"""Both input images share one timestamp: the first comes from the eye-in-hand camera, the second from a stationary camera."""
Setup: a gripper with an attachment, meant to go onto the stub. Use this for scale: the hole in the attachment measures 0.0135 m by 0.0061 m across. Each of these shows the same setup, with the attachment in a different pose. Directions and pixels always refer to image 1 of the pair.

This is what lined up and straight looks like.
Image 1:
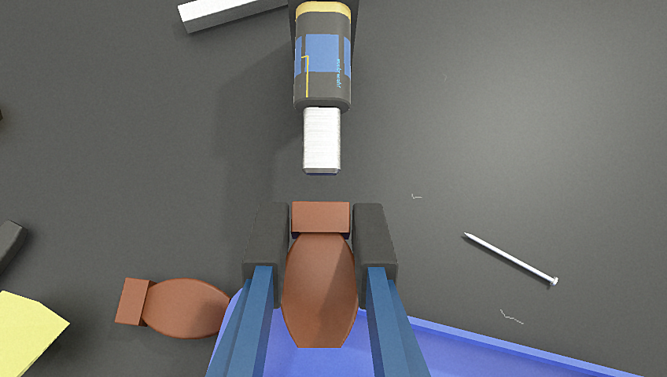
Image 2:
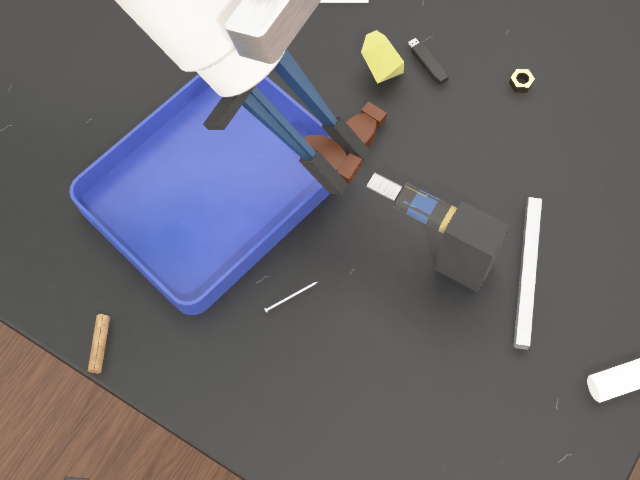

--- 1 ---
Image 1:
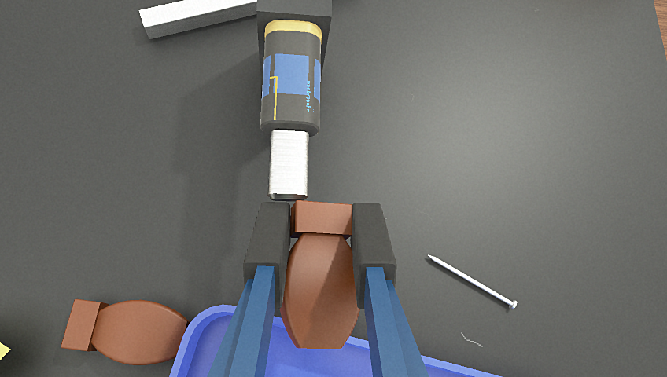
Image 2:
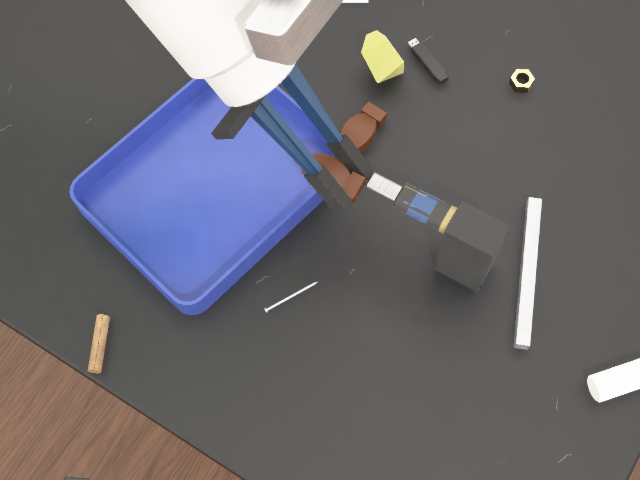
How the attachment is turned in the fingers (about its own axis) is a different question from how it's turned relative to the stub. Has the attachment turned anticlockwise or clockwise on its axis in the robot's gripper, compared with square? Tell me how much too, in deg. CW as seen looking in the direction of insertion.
clockwise, 13°
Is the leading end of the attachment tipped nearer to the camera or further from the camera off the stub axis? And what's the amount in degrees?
nearer, 2°
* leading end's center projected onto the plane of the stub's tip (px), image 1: (321, 201)
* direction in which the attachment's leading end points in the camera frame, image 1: [0.01, -0.96, 0.29]
